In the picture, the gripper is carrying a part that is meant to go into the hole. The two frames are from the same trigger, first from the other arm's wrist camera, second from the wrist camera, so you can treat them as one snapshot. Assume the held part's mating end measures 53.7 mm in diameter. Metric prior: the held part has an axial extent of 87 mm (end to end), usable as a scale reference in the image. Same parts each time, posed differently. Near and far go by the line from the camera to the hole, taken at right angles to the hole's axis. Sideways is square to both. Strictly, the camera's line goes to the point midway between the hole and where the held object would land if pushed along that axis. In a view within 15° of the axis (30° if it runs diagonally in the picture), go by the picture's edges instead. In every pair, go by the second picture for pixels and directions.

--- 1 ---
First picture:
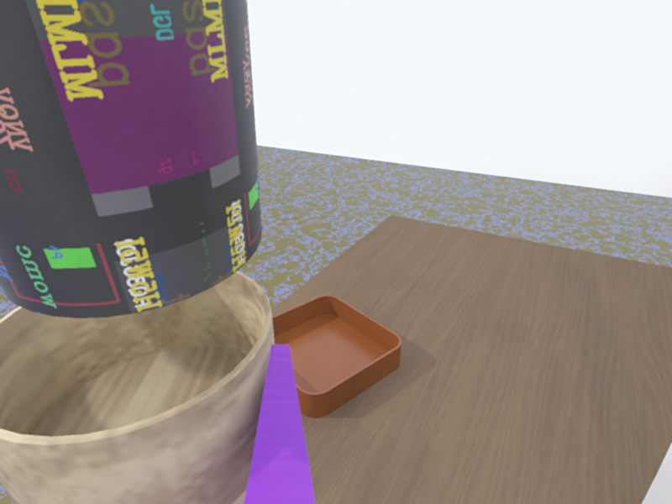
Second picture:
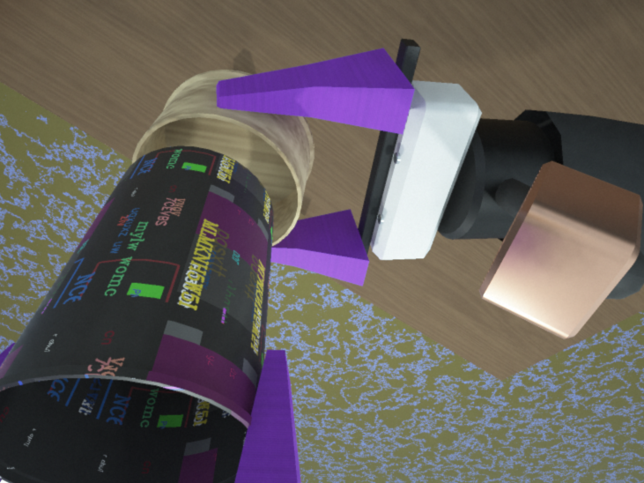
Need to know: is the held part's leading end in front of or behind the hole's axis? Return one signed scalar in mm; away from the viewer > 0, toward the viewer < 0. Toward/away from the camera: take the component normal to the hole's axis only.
-6.3
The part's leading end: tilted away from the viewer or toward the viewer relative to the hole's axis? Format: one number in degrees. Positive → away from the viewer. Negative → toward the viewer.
3.3
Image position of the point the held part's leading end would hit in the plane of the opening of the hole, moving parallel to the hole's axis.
[215, 178]
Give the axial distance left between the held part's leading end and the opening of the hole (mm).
23.3 mm

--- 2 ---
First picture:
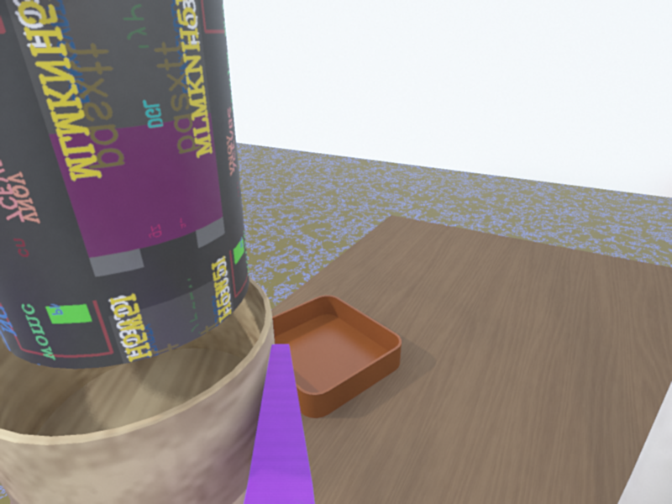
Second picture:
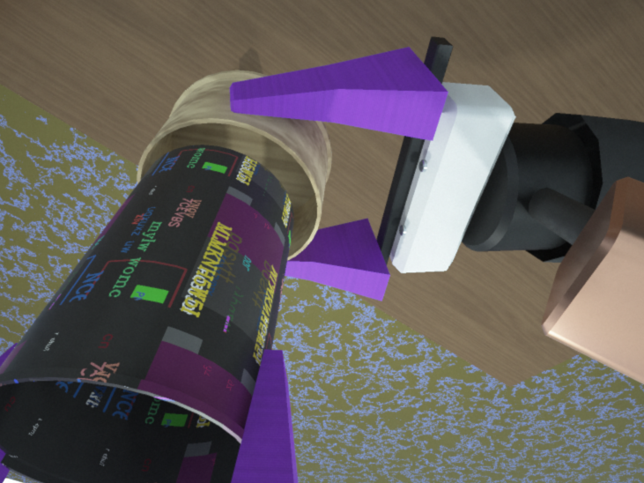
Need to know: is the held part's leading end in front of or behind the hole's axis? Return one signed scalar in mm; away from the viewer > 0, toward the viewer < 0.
-1.6
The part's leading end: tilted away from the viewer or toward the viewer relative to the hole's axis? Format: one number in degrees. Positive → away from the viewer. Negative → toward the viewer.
0.0
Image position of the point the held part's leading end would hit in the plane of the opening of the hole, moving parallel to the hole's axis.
[225, 198]
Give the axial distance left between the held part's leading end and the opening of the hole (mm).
8.5 mm

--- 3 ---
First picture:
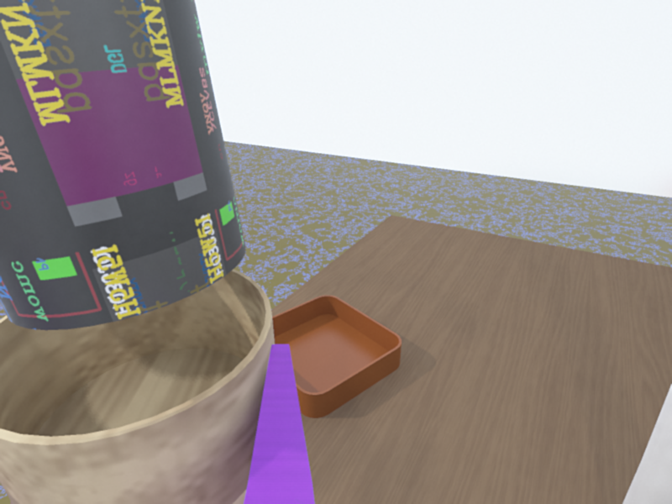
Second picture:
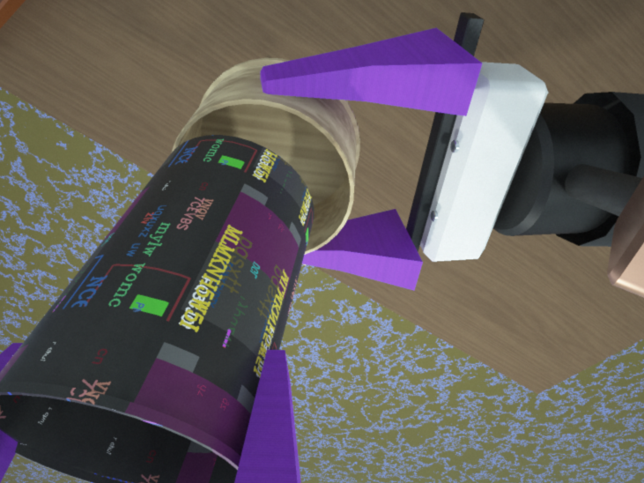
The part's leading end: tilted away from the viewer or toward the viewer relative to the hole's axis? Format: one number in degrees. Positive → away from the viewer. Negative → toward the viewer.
-8.6
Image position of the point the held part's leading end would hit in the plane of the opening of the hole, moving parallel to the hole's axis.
[246, 184]
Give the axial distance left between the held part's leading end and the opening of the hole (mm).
12.2 mm

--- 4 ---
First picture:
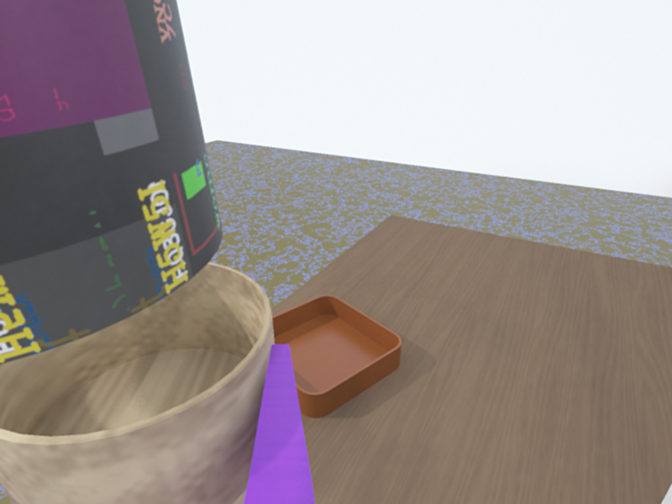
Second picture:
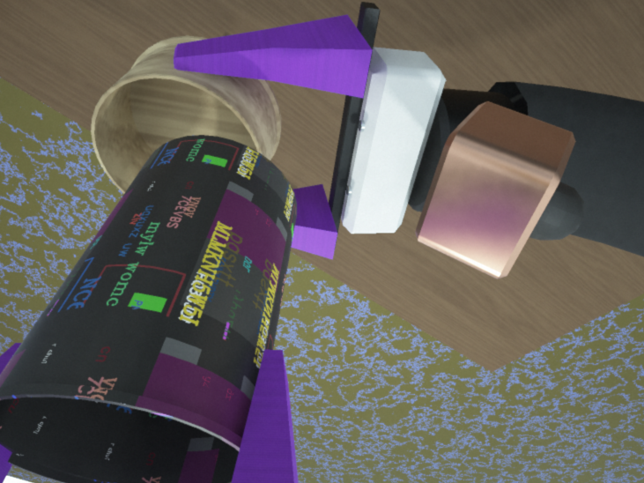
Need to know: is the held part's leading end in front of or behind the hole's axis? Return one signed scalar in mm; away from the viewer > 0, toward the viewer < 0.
-15.3
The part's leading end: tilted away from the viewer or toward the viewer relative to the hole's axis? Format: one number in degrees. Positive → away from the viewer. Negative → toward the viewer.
-4.1
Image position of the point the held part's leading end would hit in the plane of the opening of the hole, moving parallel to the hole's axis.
[240, 157]
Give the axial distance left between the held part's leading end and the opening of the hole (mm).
31.2 mm
